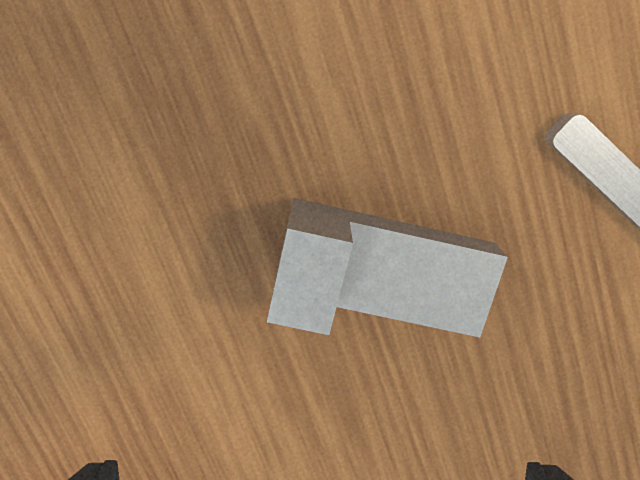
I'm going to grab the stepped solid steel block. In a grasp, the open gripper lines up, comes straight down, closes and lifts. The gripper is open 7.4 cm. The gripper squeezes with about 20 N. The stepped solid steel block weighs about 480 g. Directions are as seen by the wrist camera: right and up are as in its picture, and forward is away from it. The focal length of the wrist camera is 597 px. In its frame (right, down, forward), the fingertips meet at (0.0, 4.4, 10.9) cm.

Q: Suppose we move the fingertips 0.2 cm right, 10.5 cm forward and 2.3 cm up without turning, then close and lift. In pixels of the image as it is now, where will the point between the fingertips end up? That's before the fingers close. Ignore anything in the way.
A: (325, 298)

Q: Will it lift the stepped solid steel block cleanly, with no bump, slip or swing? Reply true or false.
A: true

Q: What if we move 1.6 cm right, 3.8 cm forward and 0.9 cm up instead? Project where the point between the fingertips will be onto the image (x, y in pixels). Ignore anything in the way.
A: (385, 381)

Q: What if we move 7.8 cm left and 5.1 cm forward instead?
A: (30, 403)
